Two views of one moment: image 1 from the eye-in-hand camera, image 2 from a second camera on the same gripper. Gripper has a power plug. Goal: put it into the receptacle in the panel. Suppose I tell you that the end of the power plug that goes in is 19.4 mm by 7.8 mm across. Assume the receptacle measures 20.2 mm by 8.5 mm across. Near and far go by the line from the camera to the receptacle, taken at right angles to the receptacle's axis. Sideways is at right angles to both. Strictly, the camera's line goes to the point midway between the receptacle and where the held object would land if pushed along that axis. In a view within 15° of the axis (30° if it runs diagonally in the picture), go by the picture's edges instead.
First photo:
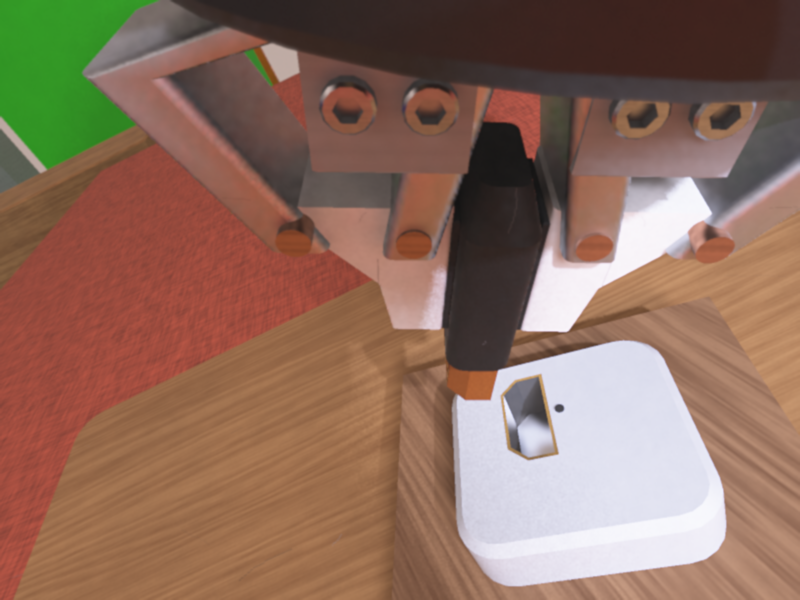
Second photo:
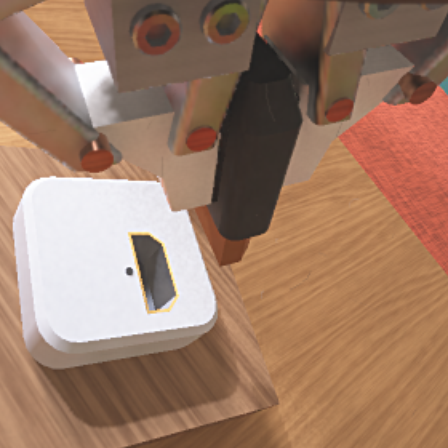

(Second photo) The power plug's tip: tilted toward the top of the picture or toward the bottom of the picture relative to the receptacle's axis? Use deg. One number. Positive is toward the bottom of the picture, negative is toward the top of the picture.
21

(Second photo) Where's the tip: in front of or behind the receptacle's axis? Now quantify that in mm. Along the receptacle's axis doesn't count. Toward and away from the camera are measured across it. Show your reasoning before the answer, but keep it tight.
The second photo: tip at (219, 226), receptacle at (154, 269)
The first photo: tip at (465, 357), receptacle at (526, 416)
Let g be the gap along the axis, d the offset away from the second photo's camera, and s the offset downward in the second photo
s ≈ 3.4 mm
In the second photo it looks 17.1 mm out along the axis: 0.59 g + 0.81 d - 0.02 s = 17.1
In the first photo it looks 14.2 mm out along the axis: 0.63 g - 0.31 d + 0.71 s = 14.2
Solving: g = 21.4 mm, d = 5.6 mm
Answer: behind, 5.6 mm

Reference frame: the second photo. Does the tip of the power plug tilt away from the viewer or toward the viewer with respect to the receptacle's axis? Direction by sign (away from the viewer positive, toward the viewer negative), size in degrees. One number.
15

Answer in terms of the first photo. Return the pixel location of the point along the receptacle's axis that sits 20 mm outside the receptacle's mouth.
(500, 353)

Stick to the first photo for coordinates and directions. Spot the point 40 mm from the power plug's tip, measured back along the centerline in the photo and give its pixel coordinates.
(494, 187)

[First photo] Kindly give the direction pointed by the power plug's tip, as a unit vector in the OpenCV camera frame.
[-0.01, 0.67, 0.74]

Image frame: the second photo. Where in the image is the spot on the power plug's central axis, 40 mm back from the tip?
(245, 82)

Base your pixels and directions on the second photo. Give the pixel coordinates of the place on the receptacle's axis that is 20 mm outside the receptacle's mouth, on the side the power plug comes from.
(193, 231)

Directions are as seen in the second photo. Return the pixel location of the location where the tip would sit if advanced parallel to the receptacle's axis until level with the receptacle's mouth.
(176, 267)

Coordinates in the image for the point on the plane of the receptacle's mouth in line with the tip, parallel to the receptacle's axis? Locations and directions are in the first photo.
(496, 423)
